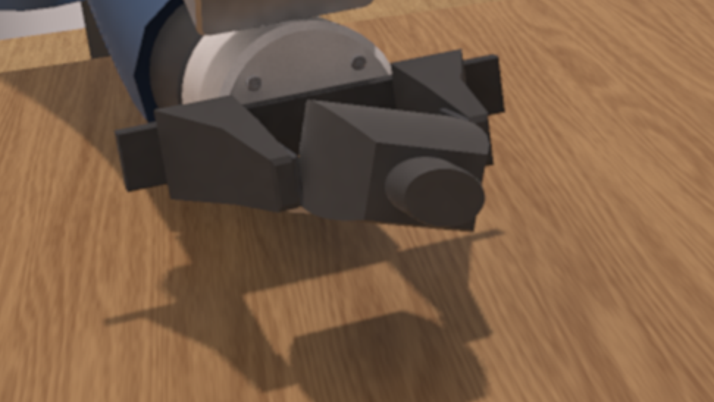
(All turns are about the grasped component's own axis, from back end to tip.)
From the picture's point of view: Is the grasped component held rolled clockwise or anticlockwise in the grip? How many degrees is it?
clockwise, 17.8°
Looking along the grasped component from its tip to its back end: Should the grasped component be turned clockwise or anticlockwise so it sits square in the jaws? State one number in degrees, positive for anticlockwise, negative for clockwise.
17.8
